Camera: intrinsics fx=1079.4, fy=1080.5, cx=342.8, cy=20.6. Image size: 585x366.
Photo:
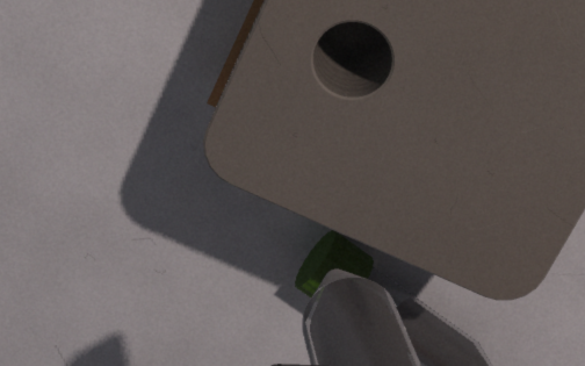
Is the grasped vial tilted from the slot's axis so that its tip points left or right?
Left

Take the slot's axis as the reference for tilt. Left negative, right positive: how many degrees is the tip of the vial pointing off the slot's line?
-11.8°

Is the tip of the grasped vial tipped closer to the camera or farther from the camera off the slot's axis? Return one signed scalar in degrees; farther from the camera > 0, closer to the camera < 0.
1.8

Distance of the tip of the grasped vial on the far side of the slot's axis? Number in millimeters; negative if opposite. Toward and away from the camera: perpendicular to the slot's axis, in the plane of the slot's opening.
15

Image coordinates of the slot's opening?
x=352, y=60

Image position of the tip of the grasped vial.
x=335, y=279

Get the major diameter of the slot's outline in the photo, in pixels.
79 px

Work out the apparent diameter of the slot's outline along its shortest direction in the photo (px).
75 px

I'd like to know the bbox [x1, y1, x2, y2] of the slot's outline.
[313, 22, 392, 98]

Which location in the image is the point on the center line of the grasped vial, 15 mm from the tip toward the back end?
x=356, y=342

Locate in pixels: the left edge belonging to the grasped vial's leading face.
x=324, y=279

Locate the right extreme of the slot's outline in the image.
x=391, y=64

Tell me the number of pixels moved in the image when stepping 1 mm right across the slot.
6.1

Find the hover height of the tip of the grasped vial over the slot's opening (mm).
44 mm

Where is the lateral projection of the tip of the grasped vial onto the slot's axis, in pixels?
x=341, y=171

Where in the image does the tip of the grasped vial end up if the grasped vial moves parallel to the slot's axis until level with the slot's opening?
x=347, y=145

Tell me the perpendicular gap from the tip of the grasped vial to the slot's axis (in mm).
15 mm

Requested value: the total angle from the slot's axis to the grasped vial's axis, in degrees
12.0°
